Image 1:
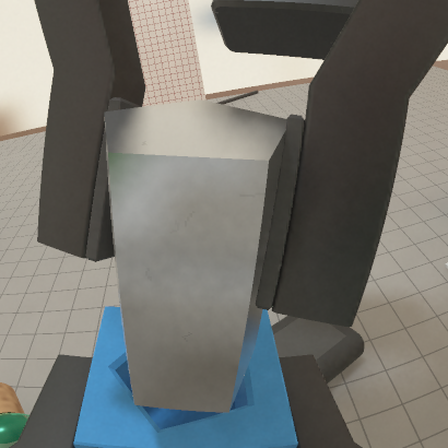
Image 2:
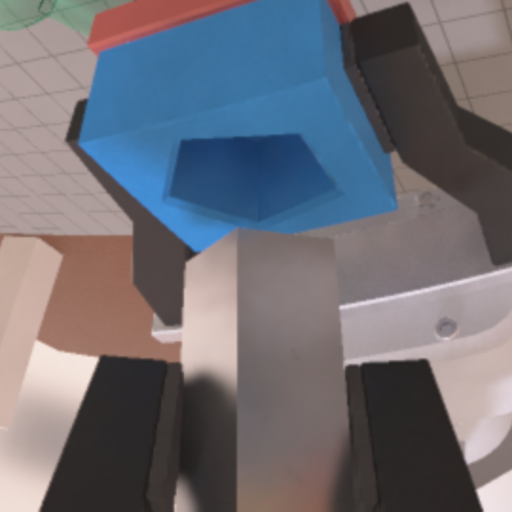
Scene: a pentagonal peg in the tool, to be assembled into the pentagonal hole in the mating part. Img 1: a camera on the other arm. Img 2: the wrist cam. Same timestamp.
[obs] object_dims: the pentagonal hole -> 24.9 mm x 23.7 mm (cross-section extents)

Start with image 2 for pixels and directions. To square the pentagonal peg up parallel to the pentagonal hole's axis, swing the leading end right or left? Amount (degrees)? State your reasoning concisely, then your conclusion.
Leading end at (265, 262)
30 mm back along its center line: (270, 474)
If it were straight, that would be at (265, 474)
The difference has a component of 4.4 px right
At about 8.4 px/mm, that's 4.4 / 8.4 = 0.5 mm
Its tail end leans asin(0.5 / 30) = 1° that way, so its leading end points left
=> right, 1°
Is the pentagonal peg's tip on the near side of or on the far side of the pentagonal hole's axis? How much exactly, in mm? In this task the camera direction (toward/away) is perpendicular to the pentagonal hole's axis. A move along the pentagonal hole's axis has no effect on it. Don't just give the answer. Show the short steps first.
Image 2: leading end at (265, 262), pentagonal hole at (248, 184)
Image 1: leading end at (186, 361), pentagonal hole at (185, 369)
Let g be the gap along the axis, d the offset away from image 2's camera, and s the offset to the right in image 2
s ≈ 2.5 mm
In image 2 it looks 11.1 mm out along the axis: 0.85 g + 0.53 d - 0.01 s = 11.1
In image 1 it looks 1.2 mm out along the axis: 0.59 g - 0.74 d - 0.33 s = 1.2
Solving: g = 9.9 mm, d = 5.1 mm
=> far side, 5.1 mm
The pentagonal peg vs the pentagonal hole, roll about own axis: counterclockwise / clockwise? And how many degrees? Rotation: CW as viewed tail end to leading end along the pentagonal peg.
clockwise, 23°
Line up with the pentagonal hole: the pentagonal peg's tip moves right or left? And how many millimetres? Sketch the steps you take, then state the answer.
Leading end at (265, 262), pentagonal hole at (248, 184)
Gap along the axis ≈ 9.9 mm
Pushed straight in, it lands at (265, 203)
Its miss has a component of 17.4 px right
Scale that way ≈ 6.92 px/mm
Offset = 17.4 / 6.92 = 2.5 mm
=> left, 2.5 mm
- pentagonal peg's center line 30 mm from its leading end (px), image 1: (192, 190)
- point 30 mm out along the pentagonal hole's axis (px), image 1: (185, 236)
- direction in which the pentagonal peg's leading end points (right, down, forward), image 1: [-0.02, 0.93, 0.36]
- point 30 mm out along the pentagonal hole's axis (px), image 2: (245, 390)
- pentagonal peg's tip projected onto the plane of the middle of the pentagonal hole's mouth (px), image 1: (186, 394)
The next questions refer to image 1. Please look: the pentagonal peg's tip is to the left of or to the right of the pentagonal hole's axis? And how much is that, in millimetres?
right, 0.2 mm
